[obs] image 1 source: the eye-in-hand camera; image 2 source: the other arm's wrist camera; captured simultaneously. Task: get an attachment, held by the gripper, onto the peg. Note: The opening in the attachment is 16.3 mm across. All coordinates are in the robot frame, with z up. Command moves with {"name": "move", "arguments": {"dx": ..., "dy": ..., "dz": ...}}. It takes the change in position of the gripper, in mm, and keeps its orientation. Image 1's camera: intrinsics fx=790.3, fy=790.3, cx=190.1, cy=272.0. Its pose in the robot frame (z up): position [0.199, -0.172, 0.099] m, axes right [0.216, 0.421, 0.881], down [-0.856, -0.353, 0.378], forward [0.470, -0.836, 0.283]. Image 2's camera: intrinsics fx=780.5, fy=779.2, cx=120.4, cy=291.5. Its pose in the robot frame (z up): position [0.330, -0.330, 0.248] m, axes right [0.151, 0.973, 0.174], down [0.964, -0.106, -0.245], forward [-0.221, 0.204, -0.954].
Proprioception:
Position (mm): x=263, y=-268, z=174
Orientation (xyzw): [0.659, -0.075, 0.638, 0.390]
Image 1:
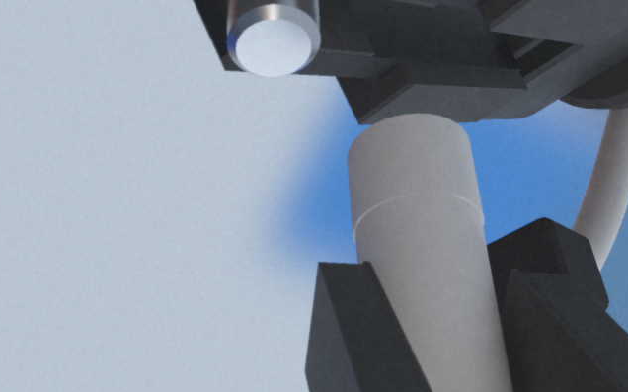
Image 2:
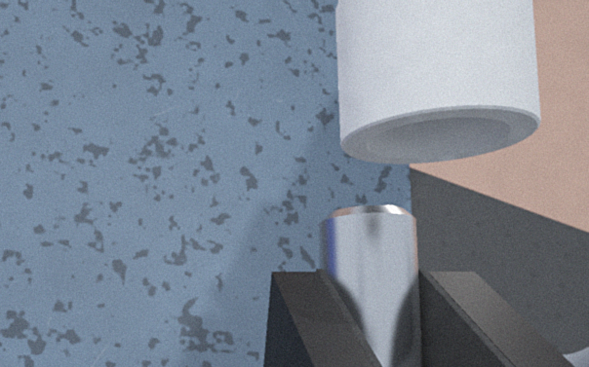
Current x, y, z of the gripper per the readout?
x=263, y=-268, z=174
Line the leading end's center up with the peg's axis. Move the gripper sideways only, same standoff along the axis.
{"name": "move", "arguments": {"dx": -3, "dy": 9, "dz": -34}}
